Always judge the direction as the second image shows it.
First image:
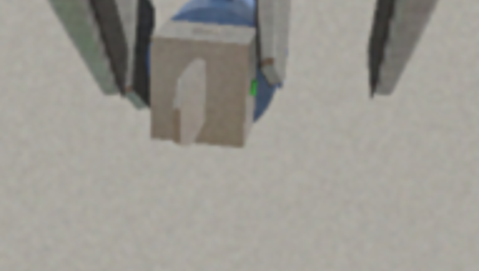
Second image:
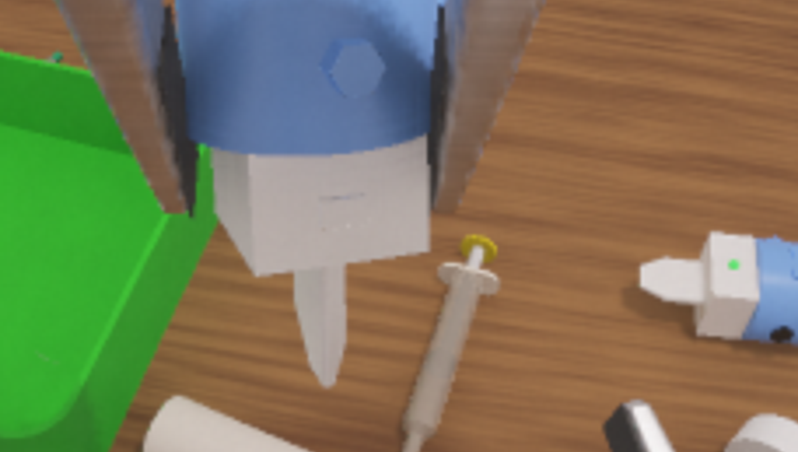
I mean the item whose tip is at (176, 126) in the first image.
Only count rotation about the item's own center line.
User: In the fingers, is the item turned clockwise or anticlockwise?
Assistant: Anticlockwise
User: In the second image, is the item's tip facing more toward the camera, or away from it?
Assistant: Away
